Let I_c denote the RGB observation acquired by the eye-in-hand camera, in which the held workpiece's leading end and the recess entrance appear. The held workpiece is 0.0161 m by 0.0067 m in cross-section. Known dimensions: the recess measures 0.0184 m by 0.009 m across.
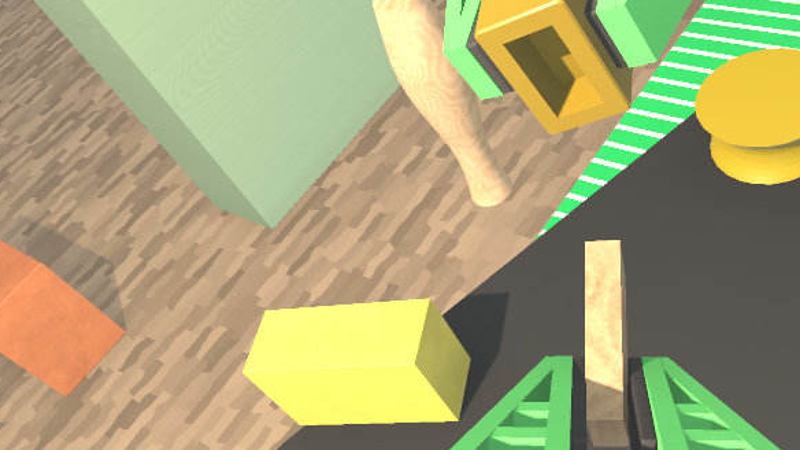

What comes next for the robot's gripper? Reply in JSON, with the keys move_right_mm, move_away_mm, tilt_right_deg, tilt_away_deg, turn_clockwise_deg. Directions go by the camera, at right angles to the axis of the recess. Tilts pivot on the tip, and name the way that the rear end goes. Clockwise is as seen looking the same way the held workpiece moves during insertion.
{"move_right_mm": -12.0, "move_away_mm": -41.2, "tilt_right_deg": -4, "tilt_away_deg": -6, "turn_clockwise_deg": -21}
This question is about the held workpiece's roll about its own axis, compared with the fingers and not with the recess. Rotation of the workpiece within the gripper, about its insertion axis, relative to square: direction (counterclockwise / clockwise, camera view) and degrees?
counterclockwise, 7°
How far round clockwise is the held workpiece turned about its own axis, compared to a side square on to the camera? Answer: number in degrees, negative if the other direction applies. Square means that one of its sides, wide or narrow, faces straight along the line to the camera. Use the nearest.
-5
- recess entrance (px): (555, 74)
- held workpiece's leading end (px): (606, 260)
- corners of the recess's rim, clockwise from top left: (502, 44), (552, 25), (604, 103), (557, 118)
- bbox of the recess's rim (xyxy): [502, 25, 604, 118]
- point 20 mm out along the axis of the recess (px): (544, 167)
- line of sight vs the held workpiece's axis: 62°
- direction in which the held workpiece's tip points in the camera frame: [0.03, -0.88, 0.47]
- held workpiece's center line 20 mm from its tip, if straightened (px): (600, 348)
